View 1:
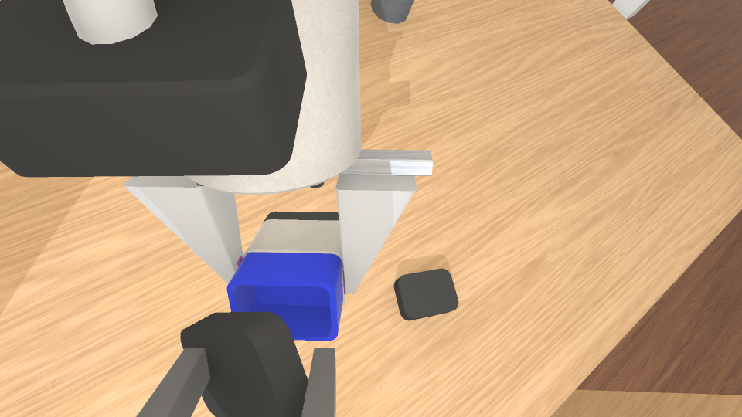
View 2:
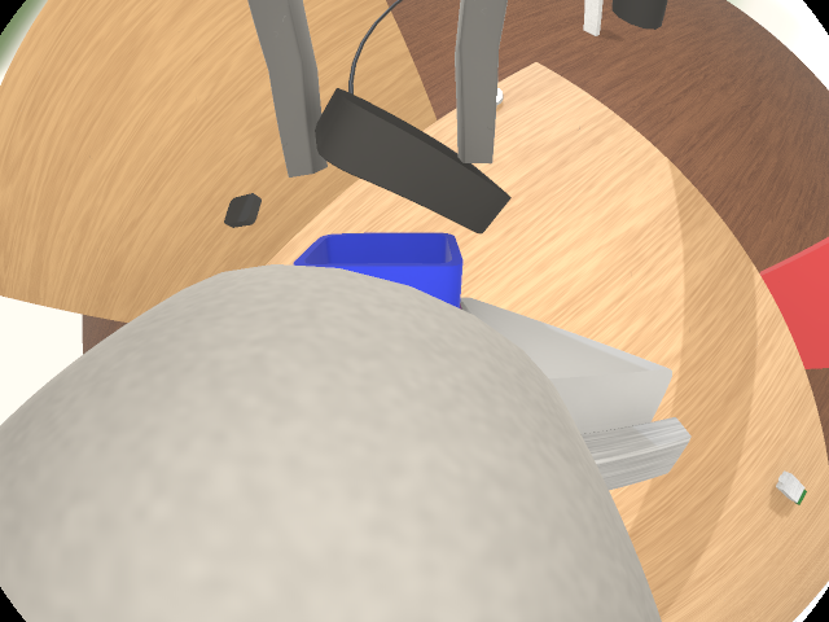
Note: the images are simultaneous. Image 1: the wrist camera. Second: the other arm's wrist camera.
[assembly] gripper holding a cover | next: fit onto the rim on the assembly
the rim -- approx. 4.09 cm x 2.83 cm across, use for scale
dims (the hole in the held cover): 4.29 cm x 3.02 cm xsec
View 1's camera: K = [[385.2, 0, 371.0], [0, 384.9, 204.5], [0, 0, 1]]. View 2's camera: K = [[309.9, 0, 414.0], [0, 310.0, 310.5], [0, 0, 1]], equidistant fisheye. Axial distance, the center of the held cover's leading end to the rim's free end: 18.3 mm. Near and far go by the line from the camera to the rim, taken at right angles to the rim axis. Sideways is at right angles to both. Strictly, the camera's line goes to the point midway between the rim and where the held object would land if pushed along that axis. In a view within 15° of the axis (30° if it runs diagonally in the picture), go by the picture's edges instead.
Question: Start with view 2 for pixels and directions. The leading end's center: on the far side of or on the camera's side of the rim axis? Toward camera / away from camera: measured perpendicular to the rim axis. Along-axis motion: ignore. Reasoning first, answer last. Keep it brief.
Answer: View 2: leading end at (399, 175), rim at (380, 246)
View 1: leading end at (258, 358), rim at (283, 312)
Let g be the gap along the axis, d the offset away from view 2's camera, and s the offset to the right in view 2
s ≈ 5.3 mm
In view 2 it looks 18.6 mm out along the axis: 0.95 g + 0.3 d - 0.01 s = 18.6
In view 1 it looks -3.0 mm across the axis (right is positive): 0.45 d - 0.89 s = -3.0
Solving: g = 18.4 mm, d = 3.8 mm
Answer: far side
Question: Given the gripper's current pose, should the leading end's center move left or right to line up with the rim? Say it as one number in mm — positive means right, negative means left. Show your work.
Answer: Leading end at (399, 175), rim at (380, 246)
Gap along the axis ≈ 18.3 mm
Pushed straight on, it lands at (400, 241)
Its miss has a component of 19.9 px right
Scale that way ≈ 3.71 px/mm
Offset = 19.9 / 3.71 = 5.4 mm
Answer: -5.4
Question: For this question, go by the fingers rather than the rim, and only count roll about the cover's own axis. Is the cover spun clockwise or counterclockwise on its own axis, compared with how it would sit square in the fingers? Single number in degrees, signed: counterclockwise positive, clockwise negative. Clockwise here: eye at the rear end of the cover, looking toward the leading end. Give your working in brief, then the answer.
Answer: Across its leading end, its midline runs from (315, 138) to (464, 209)
Square in the fingers, that would run from (320, 132) to (473, 222)
So it's rolled about 22° counterclockwise
Answer: 22
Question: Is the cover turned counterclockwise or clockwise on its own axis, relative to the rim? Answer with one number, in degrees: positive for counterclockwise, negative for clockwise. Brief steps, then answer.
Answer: Across its leading end, its midline runs from (315, 138) to (464, 209)
Matched to the rim, that would run from (321, 132) to (473, 223)
So it's rolled about 24° counterclockwise
Answer: 24
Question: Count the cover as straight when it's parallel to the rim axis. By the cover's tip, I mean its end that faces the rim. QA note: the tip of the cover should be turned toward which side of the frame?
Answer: Right
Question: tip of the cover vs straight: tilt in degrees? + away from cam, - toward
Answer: +10°
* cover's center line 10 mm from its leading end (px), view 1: (233, 375)
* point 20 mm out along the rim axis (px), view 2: (377, 170)
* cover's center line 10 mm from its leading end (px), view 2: (420, 143)
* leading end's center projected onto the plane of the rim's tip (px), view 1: (272, 320)
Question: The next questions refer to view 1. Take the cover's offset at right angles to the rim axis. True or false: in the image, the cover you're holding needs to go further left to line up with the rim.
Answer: False
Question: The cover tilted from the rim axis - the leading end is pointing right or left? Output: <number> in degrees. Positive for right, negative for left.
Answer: 33
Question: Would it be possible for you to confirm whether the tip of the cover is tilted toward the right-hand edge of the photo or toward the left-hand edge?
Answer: It is tilted toward the right-hand edge.
